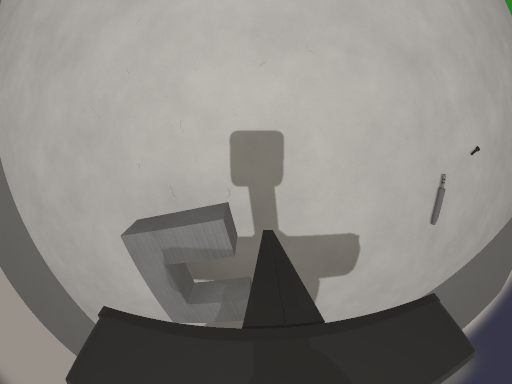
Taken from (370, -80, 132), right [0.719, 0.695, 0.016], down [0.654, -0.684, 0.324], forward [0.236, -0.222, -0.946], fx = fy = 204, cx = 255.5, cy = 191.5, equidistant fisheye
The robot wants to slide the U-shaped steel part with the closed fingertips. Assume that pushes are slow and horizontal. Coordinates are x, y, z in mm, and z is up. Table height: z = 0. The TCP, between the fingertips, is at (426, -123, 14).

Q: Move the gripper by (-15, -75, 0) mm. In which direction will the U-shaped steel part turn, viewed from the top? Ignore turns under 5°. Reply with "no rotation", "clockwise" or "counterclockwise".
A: no rotation
